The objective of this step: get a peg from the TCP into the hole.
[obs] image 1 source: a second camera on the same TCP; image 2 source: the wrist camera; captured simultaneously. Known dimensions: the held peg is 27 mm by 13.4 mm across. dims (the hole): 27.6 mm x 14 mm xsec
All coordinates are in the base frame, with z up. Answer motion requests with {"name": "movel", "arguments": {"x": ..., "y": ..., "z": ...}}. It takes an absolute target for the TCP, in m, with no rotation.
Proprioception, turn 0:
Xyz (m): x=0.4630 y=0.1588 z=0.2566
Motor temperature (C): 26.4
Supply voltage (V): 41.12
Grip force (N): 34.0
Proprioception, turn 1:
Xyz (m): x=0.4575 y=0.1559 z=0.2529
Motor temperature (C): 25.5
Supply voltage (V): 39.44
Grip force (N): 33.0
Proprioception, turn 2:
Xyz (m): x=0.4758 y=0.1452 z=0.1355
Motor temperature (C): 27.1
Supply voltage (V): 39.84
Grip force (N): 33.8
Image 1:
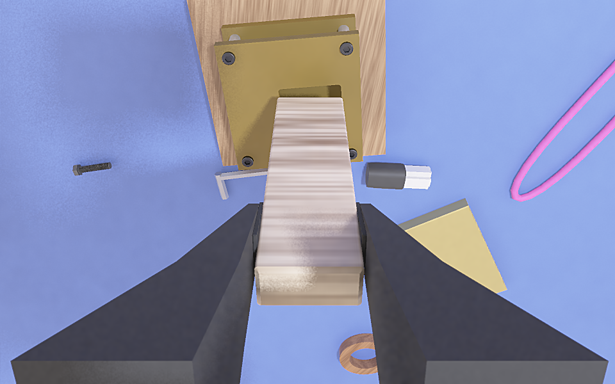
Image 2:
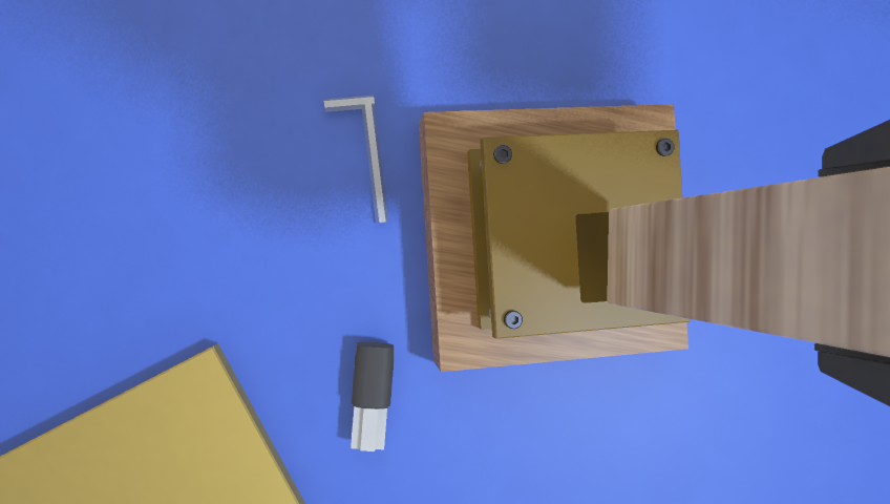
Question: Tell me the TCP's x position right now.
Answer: 0.4758

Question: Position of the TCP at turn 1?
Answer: x=0.4575 y=0.1559 z=0.2529
